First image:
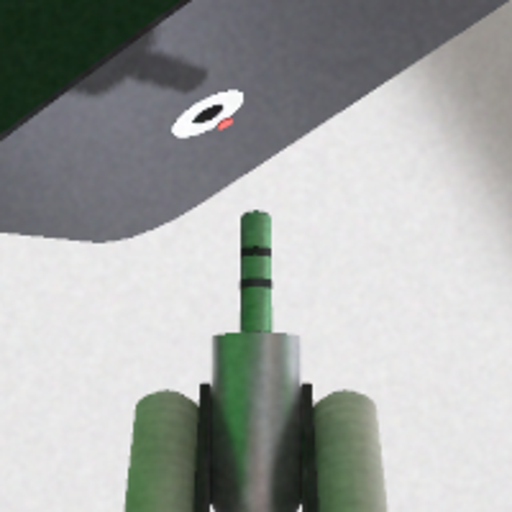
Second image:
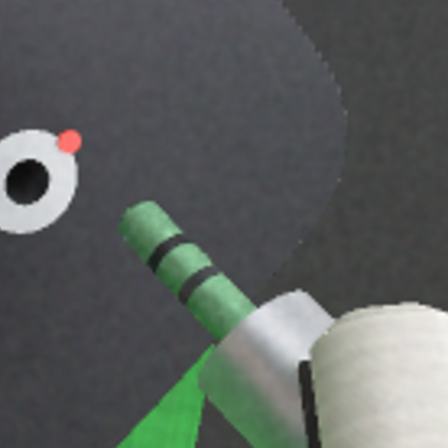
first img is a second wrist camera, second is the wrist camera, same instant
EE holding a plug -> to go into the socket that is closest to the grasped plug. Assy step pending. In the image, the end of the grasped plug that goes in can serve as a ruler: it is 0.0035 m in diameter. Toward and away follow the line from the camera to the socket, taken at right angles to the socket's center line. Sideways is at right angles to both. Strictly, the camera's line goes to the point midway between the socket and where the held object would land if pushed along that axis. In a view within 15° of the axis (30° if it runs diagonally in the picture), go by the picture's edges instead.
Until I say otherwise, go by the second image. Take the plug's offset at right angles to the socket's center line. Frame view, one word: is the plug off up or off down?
up
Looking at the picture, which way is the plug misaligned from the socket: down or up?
Up
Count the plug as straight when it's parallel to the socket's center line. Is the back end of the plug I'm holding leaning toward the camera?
No.
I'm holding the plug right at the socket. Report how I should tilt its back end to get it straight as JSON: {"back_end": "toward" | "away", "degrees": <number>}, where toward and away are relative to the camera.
{"back_end": "toward", "degrees": 24}
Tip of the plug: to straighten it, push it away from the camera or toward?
Away
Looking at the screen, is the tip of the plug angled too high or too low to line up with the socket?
Too high
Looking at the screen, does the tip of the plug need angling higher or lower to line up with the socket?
Lower
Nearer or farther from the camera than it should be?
farther
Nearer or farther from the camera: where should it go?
nearer
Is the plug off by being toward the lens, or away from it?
Away from the lens, 2.0 mm.
